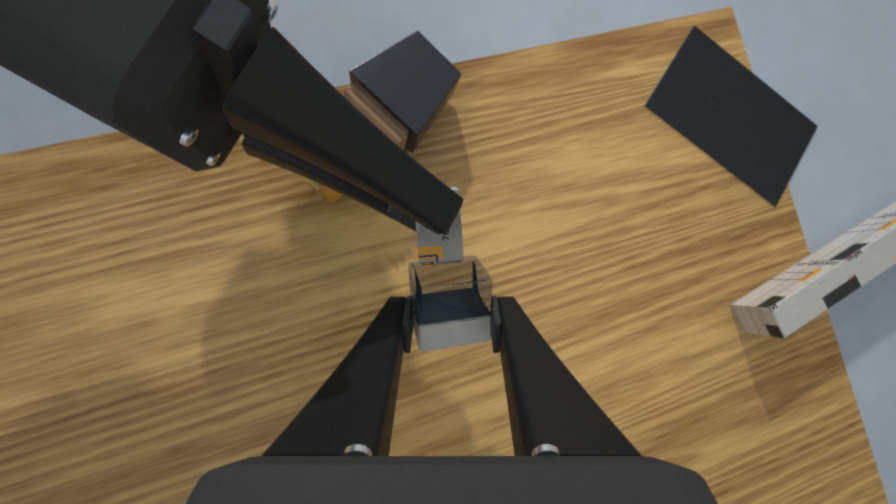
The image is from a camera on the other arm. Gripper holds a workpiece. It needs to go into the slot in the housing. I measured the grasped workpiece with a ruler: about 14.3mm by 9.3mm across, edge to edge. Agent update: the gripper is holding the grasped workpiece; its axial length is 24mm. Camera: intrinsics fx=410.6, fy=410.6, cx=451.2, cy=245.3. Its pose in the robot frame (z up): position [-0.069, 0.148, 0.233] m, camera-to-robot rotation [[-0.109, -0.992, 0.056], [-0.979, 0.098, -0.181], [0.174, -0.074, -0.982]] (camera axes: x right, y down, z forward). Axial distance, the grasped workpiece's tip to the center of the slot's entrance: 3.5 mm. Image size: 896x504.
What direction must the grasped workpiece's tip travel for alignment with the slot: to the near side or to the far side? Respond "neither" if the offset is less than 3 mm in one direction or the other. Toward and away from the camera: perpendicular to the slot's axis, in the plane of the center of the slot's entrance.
neither
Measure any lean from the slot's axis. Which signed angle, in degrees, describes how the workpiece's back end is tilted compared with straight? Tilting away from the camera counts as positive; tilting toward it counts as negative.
+20°
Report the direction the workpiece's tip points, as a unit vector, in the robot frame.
[-0.99, 0.01, -0.14]
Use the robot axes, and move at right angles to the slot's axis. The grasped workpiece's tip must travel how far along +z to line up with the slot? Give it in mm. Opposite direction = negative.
-0.1
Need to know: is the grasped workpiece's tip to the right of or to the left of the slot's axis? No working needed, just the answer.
left
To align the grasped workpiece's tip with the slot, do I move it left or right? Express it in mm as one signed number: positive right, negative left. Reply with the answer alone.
+2.1
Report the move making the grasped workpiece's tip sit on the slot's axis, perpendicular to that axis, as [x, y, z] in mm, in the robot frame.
[0.1, -2.2, -0.1]
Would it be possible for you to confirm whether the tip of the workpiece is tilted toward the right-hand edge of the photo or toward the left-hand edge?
It is tilted toward the right-hand edge.
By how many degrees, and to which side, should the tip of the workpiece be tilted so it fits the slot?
3° to the left
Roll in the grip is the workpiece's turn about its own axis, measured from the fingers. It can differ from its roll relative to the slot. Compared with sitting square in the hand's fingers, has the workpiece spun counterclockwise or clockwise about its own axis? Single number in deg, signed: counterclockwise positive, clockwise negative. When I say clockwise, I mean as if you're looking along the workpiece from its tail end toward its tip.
-23
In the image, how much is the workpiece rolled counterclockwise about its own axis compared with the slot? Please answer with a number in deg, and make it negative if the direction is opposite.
-13
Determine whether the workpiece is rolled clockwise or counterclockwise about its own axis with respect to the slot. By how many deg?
clockwise, 13°
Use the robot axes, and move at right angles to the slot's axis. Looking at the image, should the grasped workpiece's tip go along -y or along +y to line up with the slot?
-y
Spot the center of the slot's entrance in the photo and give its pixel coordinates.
(448, 271)
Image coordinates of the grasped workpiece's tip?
(442, 262)
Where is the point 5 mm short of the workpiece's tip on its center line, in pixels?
(441, 247)
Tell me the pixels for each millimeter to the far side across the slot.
1.4
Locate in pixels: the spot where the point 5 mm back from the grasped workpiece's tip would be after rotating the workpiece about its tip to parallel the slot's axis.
(441, 248)
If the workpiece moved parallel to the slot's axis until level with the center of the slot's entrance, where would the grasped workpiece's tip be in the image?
(442, 271)
